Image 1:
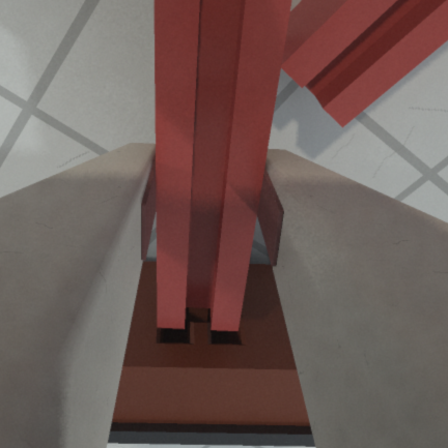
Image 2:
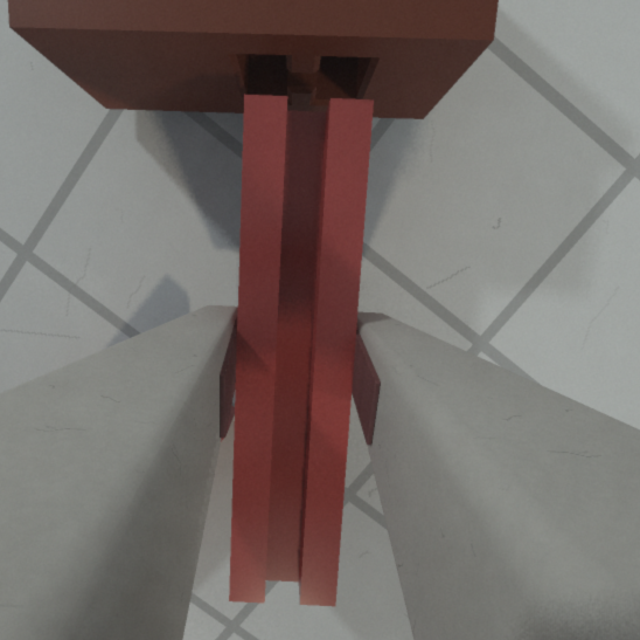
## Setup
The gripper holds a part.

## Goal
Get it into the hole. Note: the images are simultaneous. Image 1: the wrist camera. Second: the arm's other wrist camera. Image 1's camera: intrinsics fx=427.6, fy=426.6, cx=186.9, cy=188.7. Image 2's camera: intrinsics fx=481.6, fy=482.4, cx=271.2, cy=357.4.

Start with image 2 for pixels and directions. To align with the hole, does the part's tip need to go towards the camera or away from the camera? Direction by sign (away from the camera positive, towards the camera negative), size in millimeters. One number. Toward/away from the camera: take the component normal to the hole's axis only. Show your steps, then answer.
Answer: Image 2: leading end at (305, 117), hole at (302, 83)
Image 1: leading end at (198, 297), hole at (200, 308)
Let g be the gap along the axis, d the offset away from image 2's camera, and s the offset to the right in image 2
s ≈ 0.9 mm
In image 2 it looks 5.4 mm out along the axis: 0.95 g + 0.32 d = 5.4
In image 1 it looks 2.8 mm out along the axis: 0.64 g + 0.76 d - 0.07 s = 2.8
Solving: g = 6.2 mm, d = -1.4 mm
Answer: 1.4
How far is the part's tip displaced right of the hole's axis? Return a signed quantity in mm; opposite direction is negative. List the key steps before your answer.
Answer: Leading end at (305, 117), hole at (302, 83)
Gap along the axis ≈ 6.2 mm
Pushed straight in, it lands at (307, 81)
Its miss has a component of 5.0 px right
Scale that way ≈ 5.4 px/mm
Offset = 5.0 / 5.4 = 0.9 mm
Answer: 0.9
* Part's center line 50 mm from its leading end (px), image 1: (209, 143)
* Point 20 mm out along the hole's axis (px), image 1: (203, 259)
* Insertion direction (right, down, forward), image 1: [-0.03, 0.82, 0.57]
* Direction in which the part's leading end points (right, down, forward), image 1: [-0.03, 0.82, 0.57]
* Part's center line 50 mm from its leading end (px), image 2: (291, 379)
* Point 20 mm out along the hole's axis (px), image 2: (296, 195)
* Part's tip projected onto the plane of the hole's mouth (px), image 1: (197, 312)
